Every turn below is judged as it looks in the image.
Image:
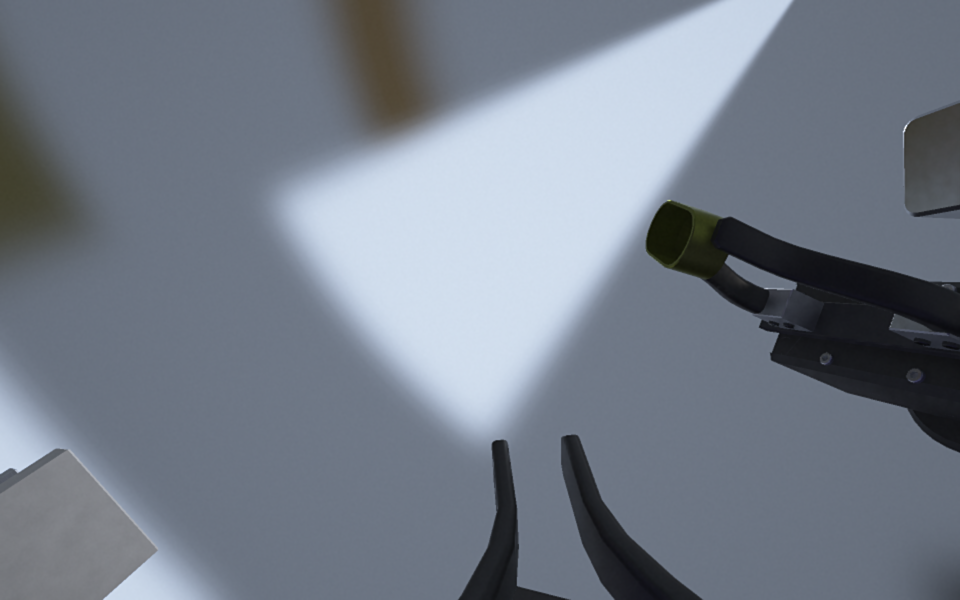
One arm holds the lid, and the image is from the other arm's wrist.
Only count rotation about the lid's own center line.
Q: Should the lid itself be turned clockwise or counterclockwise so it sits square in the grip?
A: counterclockwise
